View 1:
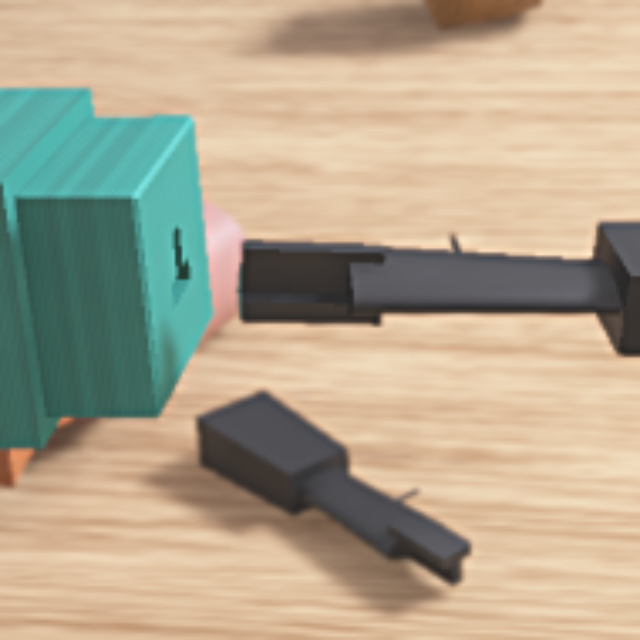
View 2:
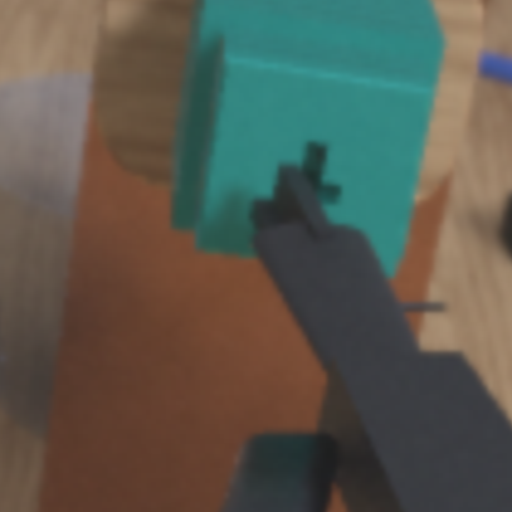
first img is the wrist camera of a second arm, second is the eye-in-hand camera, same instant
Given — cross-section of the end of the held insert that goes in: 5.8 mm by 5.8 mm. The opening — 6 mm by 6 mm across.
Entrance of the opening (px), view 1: [179, 261]
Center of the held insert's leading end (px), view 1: [240, 275]
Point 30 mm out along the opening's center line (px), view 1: [530, 263]
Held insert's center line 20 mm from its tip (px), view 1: [474, 282]
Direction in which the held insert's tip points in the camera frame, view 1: [-0.99, -0.03, -0.17]
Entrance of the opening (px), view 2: [312, 172]
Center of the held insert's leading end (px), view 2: [283, 189]
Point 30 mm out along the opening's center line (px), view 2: [331, 302]
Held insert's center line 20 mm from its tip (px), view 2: [346, 310]
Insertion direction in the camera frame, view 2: [-0.14, -0.46, 0.88]
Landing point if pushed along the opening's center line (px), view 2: [280, 166]
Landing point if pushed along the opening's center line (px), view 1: [170, 275]
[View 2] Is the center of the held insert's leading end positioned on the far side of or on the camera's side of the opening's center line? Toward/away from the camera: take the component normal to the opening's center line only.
Camera's side
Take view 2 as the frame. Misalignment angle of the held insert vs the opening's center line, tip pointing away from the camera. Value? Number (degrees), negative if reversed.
-12
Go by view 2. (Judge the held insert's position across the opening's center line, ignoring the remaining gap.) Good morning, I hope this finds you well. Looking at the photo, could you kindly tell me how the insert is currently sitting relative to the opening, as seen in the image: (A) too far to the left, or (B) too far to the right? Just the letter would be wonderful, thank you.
A
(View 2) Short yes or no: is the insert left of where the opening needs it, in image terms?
Yes
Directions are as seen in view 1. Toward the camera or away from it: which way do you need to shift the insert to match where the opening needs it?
Away
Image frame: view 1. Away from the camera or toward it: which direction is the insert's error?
Toward the camera.
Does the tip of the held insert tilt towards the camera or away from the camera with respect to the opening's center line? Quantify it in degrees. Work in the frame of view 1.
17° towards
